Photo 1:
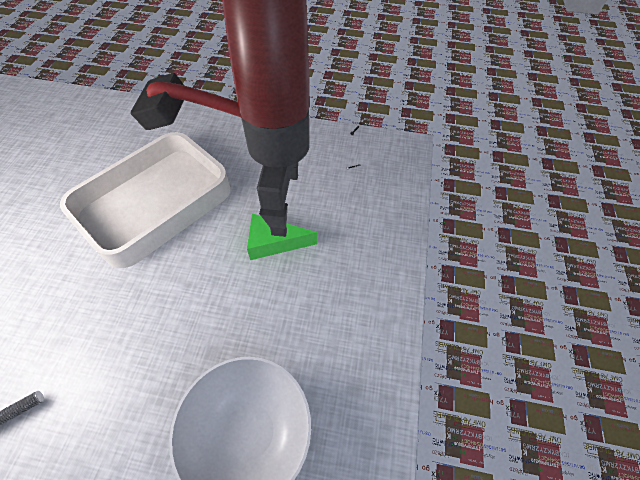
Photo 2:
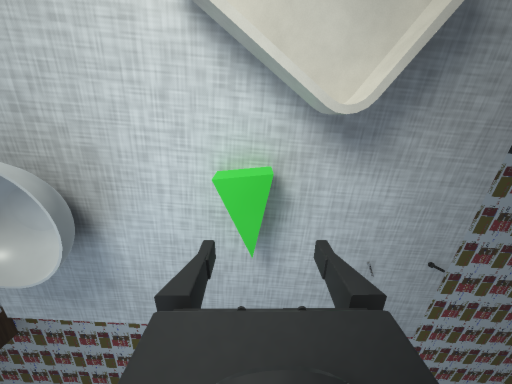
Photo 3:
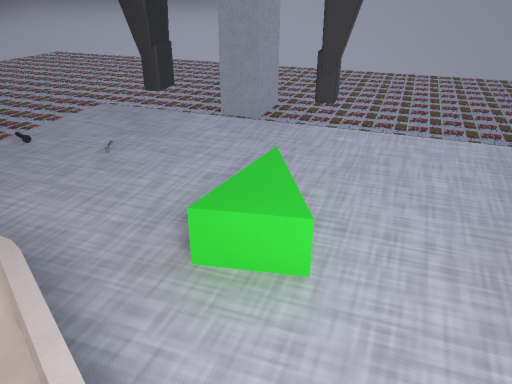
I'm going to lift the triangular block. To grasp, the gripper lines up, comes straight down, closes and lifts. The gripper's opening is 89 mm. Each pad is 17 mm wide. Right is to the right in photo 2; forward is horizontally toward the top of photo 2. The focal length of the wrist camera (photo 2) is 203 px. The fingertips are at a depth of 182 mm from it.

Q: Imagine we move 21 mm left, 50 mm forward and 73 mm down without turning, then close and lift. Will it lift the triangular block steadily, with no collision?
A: Yes

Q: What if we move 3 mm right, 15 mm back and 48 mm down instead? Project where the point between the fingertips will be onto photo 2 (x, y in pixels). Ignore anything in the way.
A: [265, 234]

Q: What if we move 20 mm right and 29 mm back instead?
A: [286, 275]
